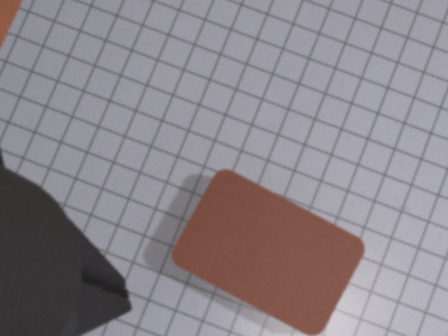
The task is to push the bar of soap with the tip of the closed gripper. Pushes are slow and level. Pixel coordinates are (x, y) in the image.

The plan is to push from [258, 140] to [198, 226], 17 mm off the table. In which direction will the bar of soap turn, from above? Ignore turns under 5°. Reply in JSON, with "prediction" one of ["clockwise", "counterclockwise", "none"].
{"prediction": "counterclockwise"}
